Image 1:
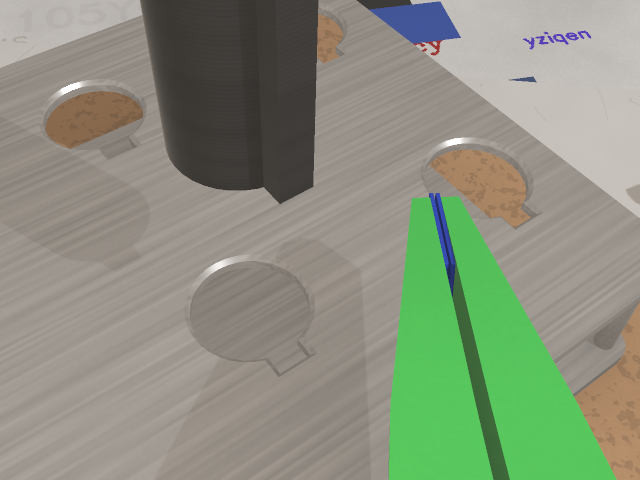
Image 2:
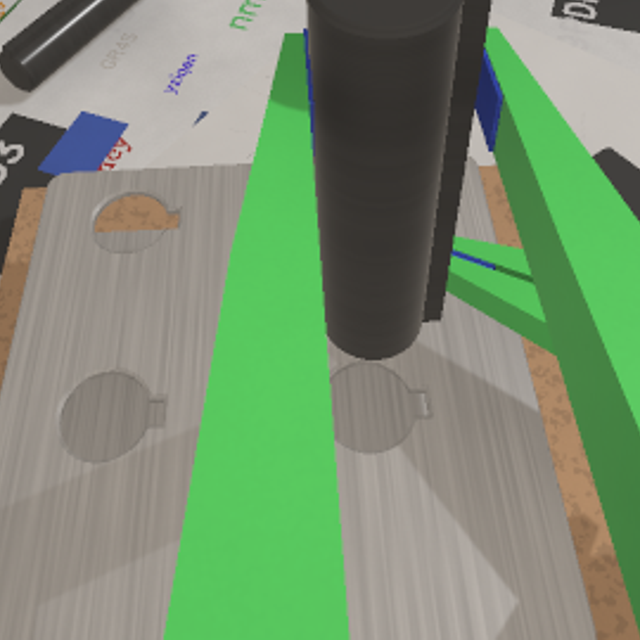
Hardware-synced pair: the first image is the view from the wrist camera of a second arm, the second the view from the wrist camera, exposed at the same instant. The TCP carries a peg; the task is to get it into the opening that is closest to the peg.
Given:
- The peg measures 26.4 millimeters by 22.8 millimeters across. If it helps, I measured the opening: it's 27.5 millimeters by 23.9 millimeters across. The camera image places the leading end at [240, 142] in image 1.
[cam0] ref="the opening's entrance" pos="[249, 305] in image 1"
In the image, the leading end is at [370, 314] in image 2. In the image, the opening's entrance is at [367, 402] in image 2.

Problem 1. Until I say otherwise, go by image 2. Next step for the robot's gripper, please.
It's lined up and straight, so slide it straight in.

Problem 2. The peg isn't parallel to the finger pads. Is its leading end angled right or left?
right
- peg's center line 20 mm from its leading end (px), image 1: [232, 34]
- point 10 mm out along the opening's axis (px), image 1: [247, 275]
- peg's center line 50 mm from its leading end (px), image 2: [376, 174]
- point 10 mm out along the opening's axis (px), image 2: [367, 385]
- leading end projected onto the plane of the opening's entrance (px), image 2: [367, 401]
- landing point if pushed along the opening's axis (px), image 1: [251, 304]
